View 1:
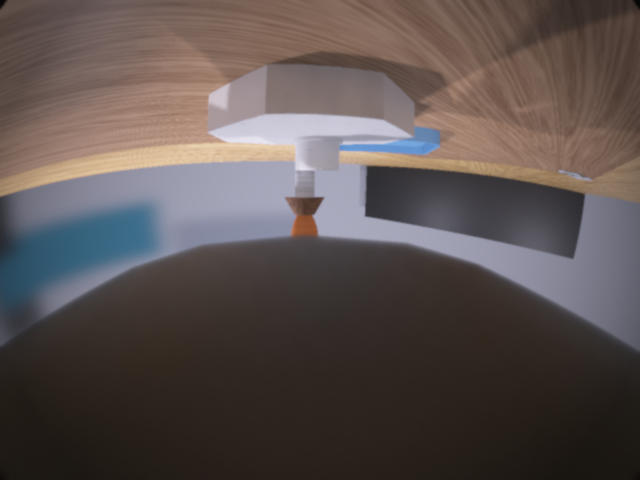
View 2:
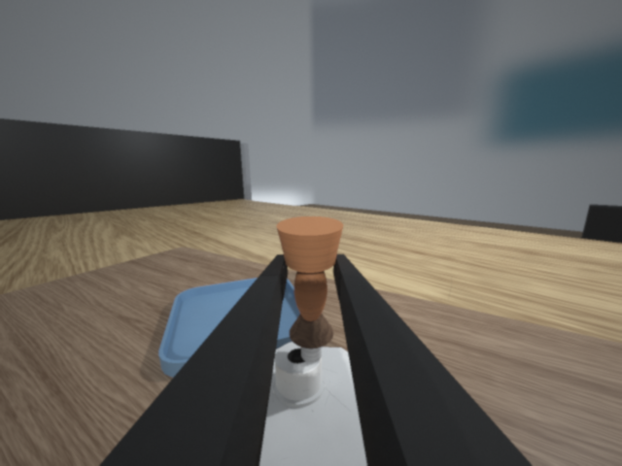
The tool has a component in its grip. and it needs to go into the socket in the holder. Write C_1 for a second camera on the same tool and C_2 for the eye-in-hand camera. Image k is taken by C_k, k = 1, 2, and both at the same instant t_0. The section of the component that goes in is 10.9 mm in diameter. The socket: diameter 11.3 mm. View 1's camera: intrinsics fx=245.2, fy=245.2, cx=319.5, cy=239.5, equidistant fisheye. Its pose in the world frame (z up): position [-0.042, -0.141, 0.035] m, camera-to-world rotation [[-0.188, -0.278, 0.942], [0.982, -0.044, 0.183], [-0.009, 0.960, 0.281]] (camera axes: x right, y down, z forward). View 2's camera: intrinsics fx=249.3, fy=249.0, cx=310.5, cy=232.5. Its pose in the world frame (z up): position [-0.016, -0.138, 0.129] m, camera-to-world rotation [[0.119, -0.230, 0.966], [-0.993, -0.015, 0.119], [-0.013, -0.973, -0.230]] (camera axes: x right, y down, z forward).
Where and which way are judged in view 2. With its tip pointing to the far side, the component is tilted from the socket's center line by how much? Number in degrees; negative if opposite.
5
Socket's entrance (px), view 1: [317, 170]
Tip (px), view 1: [304, 171]
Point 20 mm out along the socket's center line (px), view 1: [316, 205]
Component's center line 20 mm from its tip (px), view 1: [304, 206]
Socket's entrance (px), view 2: [298, 355]
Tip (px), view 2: [311, 354]
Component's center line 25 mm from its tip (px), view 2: [311, 314]
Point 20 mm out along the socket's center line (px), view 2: [297, 321]
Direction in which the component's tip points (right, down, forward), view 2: [0.01, 0.95, 0.32]
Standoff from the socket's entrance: 1 mm
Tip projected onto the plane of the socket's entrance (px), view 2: [311, 355]
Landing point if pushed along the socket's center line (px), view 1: [304, 170]
